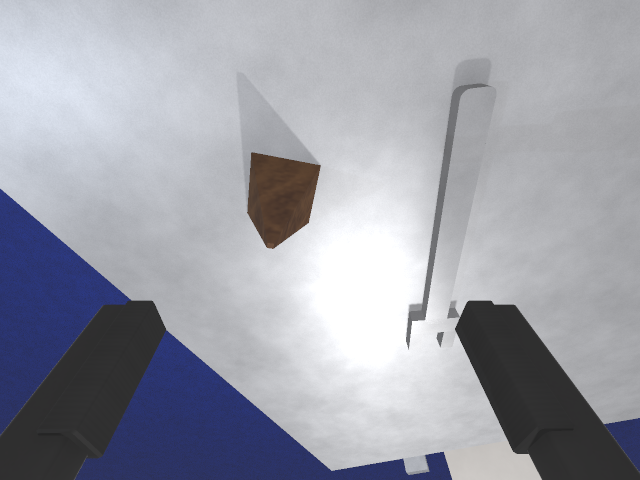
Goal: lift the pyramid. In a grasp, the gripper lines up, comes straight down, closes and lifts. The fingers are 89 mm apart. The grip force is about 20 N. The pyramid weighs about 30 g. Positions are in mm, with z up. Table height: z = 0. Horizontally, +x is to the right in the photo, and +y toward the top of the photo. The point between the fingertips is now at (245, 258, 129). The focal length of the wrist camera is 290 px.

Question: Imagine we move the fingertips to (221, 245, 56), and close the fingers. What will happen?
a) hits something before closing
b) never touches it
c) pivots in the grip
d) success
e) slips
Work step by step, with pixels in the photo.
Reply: Open fingertips: (184, 223) and (352, 224)
Their height above the table: 56 mm
Way in: clear.
The fingers overlap it by 10 mm from their tips.
Width at the pads: 9 mm
Once gripped, the pads press on it about 20° from head-on.
Weight: about 30 g
Center of mass: (279, 202), 3 mm horizontally from the middle of where it's gripped
The pads can hold that.
Answer: d
